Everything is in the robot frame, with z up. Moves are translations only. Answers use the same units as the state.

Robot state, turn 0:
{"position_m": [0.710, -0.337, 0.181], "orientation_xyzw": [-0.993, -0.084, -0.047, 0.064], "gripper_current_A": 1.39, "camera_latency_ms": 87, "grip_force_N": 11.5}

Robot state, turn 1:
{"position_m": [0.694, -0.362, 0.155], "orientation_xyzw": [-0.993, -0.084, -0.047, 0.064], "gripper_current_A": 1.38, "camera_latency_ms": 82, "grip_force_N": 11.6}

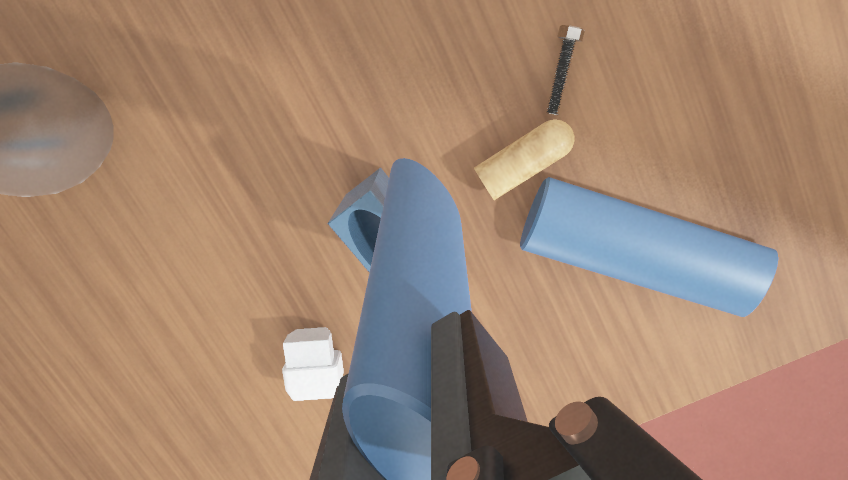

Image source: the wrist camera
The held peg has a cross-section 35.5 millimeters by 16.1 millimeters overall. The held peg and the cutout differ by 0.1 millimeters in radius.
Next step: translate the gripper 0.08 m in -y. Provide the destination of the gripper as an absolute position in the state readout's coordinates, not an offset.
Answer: [0.694, -0.442, 0.155]
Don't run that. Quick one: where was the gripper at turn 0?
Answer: [0.710, -0.337, 0.181]
